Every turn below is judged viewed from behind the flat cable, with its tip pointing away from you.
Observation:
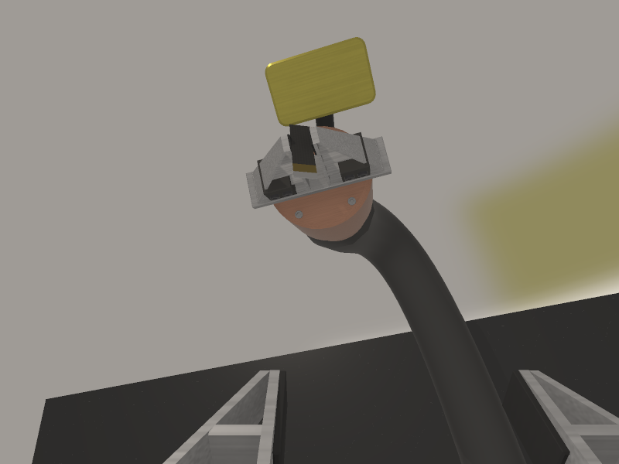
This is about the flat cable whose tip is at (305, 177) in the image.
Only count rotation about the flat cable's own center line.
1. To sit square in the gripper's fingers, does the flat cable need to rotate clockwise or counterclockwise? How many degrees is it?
Clockwise, 25°

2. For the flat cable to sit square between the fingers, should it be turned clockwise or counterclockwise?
Clockwise
